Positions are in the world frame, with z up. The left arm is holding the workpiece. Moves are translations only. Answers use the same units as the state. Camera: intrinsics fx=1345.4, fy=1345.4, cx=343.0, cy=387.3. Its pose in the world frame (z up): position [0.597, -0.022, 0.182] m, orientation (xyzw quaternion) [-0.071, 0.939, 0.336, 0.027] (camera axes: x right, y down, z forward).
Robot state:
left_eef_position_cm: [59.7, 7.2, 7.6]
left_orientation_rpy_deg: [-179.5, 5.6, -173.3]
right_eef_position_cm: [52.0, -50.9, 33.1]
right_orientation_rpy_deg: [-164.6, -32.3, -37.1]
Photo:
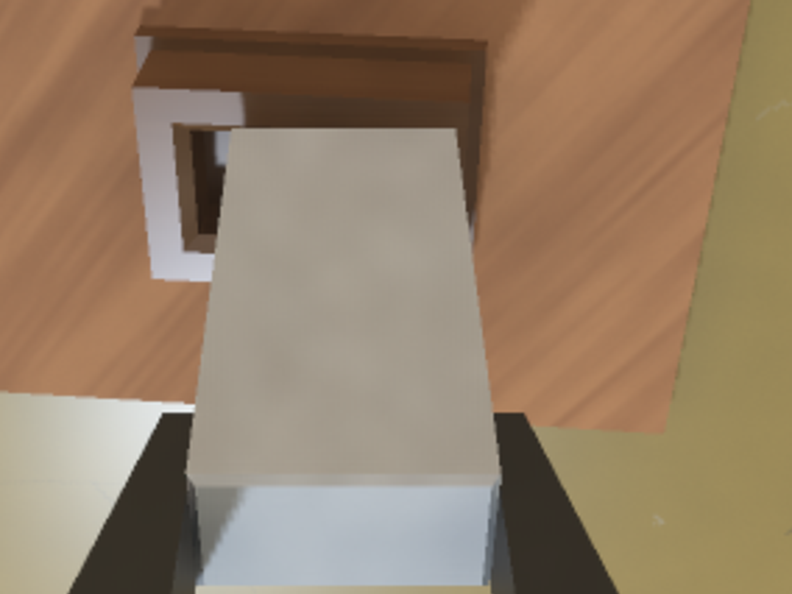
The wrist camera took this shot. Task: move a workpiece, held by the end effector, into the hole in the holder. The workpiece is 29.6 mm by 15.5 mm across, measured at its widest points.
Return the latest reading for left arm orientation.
[-179.5, 5.6, -173.3]
